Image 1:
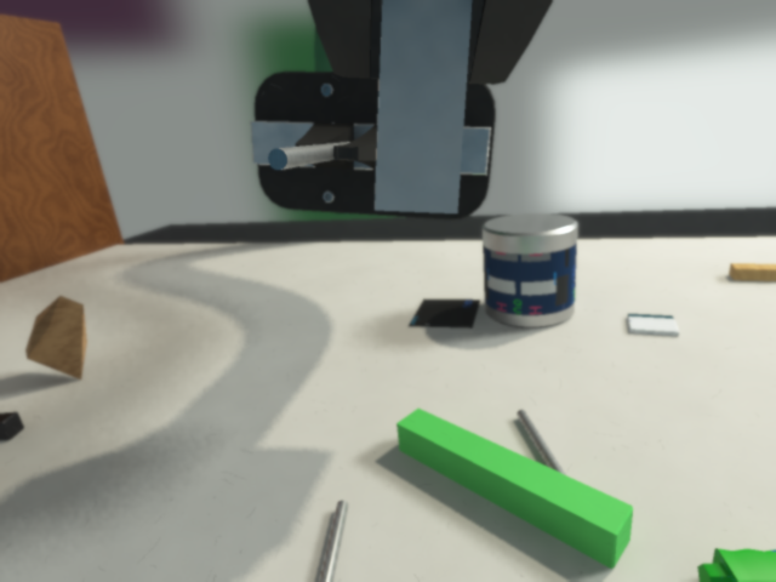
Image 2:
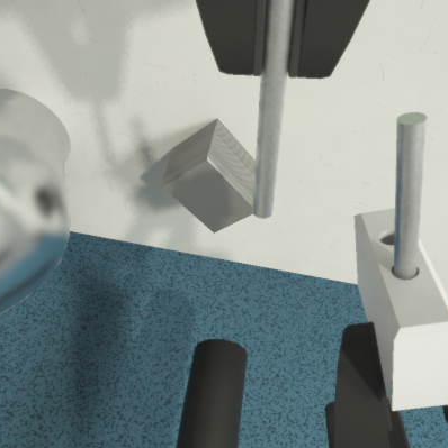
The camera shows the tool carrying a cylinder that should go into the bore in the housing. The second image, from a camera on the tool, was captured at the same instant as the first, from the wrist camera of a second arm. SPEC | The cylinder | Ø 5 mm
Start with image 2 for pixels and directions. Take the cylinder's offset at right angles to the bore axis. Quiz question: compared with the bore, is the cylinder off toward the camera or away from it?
Away from it

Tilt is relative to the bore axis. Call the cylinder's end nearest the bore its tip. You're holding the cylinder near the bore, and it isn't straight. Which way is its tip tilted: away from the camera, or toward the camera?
away

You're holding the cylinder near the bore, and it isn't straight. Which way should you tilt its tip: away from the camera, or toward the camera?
toward

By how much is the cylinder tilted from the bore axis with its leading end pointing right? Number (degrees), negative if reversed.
-14

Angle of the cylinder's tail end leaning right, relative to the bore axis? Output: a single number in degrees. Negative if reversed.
+14
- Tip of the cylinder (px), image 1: (277, 159)
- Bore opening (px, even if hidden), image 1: (408, 143)
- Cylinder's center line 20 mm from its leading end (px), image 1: (307, 155)
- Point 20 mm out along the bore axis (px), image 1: (403, 151)
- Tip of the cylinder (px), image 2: (262, 211)
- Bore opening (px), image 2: (391, 237)
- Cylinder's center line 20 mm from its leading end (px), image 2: (268, 141)
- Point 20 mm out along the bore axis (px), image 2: (392, 166)
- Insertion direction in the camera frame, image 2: [0.18, 0.74, 0.65]
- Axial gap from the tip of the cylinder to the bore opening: 11 mm
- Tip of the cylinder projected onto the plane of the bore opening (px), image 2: (270, 246)
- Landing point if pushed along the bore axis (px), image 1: (267, 155)

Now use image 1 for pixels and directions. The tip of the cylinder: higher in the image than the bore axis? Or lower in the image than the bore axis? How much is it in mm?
3 mm lower

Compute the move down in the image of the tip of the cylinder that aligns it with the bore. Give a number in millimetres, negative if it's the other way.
-3
